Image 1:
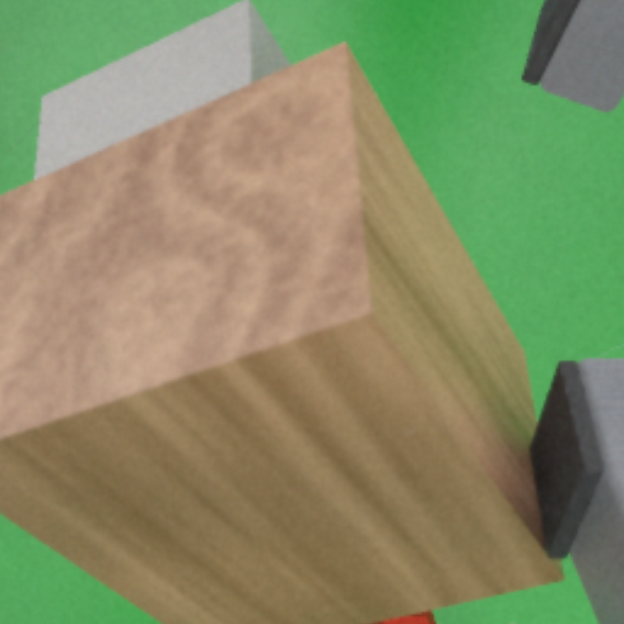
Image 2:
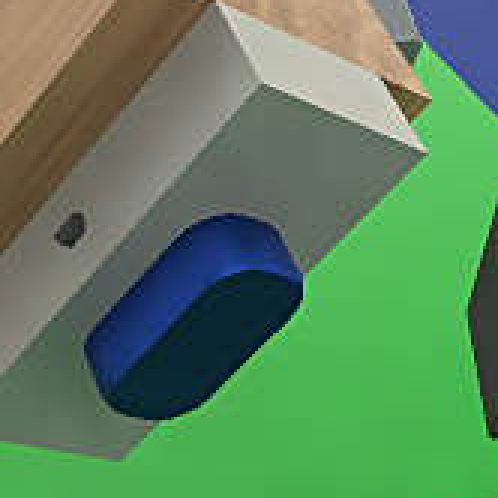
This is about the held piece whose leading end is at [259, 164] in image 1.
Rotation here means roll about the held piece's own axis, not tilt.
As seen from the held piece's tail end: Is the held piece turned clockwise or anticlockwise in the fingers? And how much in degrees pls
Anticlockwise, 30°

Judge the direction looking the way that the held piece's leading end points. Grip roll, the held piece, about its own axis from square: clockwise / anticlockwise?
Anticlockwise
